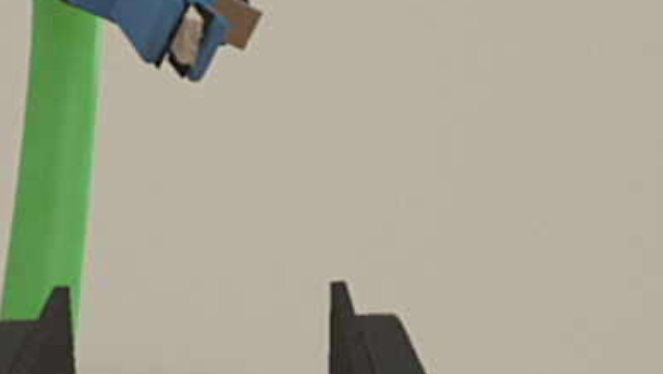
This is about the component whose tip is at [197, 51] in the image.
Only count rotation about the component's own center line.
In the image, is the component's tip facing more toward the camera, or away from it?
toward

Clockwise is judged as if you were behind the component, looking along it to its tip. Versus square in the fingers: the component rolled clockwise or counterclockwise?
clockwise

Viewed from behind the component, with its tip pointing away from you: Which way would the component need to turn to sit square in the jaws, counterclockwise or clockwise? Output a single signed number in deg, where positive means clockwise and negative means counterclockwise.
-16.6

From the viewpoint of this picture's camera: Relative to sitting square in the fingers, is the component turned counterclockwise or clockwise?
counterclockwise
